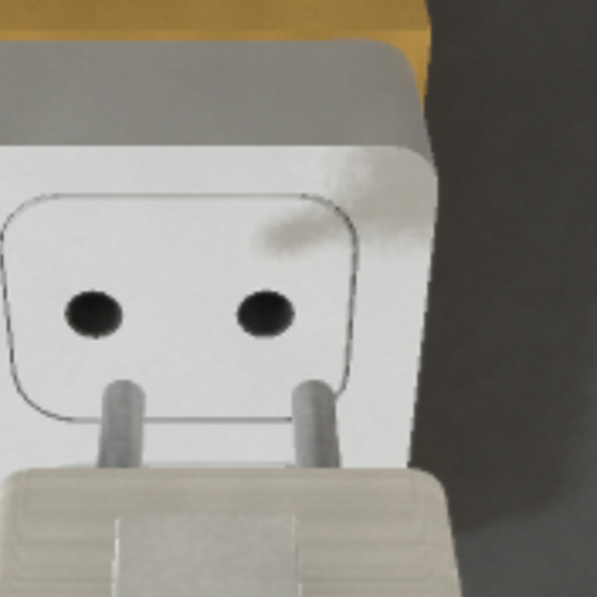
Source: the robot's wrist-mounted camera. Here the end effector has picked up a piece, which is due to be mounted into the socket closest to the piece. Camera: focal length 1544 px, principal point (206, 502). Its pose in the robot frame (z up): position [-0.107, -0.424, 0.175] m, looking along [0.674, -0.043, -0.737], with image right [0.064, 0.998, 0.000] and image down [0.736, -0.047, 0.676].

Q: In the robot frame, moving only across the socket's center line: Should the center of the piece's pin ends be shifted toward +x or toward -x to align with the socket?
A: +x

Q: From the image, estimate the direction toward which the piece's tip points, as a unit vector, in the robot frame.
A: [0.00, 0.00, -1.00]

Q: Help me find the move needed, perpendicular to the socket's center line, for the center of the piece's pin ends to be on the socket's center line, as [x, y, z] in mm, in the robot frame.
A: [2.7, -4.3, 0.0]

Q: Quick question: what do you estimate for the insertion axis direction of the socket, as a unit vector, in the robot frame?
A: [0.00, 0.00, -1.00]

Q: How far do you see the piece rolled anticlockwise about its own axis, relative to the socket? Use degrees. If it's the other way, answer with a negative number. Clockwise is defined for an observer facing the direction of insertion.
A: -0.1

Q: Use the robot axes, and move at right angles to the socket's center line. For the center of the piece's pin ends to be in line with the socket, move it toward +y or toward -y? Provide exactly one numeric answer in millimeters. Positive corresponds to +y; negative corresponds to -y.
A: -4.3

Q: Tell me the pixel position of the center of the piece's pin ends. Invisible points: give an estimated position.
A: (218, 393)

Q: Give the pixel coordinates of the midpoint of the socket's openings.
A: (179, 314)

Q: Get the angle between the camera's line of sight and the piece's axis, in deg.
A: 38.5

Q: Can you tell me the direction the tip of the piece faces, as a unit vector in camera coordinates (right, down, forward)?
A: [0.00, -0.68, 0.74]

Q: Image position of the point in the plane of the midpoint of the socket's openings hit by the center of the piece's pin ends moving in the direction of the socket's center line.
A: (217, 292)

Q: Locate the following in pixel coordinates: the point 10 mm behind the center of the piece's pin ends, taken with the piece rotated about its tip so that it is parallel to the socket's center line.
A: (218, 458)
